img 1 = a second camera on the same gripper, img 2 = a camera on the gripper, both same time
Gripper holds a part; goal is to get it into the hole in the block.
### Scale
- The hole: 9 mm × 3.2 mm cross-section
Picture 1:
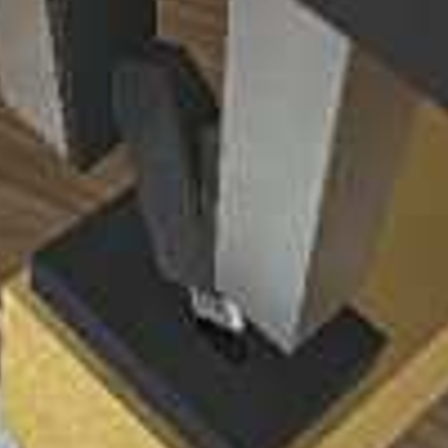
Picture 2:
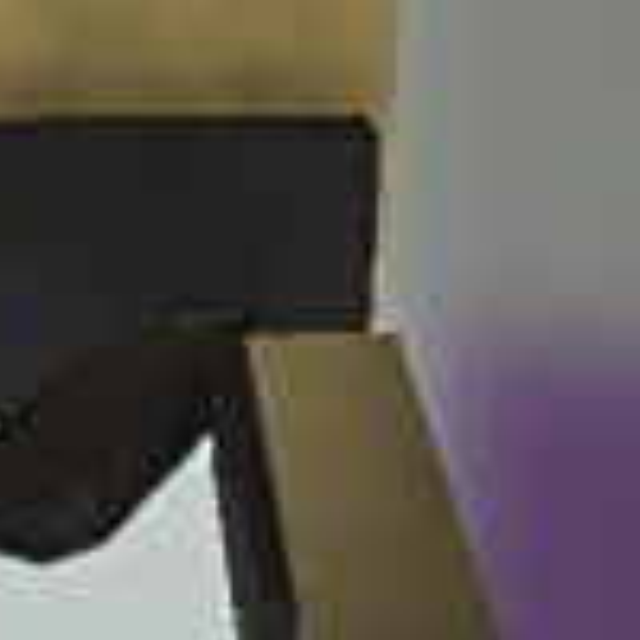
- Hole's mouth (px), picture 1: [221, 337]
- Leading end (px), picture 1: [220, 317]
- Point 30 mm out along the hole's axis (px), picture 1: [261, 199]
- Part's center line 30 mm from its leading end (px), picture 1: [168, 120]
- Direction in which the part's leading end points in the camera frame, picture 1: [0.22, 0.83, 0.51]
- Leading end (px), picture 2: [206, 335]
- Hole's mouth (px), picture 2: [212, 318]
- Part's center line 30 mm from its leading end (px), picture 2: [57, 473]
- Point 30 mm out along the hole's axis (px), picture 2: [249, 466]
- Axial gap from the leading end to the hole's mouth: 0.0039 m
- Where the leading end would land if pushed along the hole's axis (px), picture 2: [202, 318]
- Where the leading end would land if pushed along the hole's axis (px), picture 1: [216, 333]

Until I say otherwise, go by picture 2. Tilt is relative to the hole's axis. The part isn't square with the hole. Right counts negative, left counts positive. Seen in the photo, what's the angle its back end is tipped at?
27°

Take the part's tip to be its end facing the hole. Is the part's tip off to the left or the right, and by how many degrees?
The right, 27°

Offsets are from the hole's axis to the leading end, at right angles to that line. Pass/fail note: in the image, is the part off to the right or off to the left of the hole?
Off to the left

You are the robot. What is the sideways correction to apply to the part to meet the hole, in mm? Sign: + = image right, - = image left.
+0.9 mm

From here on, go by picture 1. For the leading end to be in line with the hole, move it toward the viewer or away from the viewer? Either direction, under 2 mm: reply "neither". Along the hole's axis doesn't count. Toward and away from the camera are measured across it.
neither
